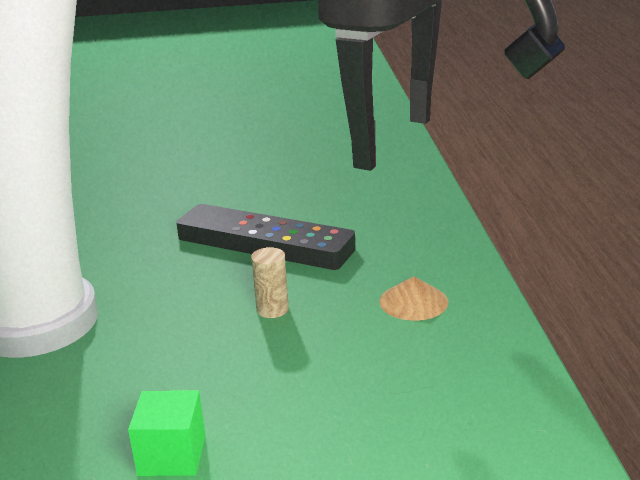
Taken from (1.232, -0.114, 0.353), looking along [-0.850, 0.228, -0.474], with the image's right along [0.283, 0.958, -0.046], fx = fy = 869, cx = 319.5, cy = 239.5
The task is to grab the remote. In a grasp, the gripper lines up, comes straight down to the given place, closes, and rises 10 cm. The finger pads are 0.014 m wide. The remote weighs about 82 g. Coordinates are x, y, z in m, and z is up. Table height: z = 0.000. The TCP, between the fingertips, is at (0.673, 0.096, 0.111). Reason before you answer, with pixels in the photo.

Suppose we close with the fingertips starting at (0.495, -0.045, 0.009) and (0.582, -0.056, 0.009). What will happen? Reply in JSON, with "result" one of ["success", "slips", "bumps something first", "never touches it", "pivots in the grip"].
Open fingertips: (183, 201) and (186, 245)
Their height above the table: 0.009 m
Way in: clear.
The fingers overlap it by 0.008 m from their tips.
They meet a corner or a slope.
That's too steep for friction to hold.
Answer: {"result": "slips"}
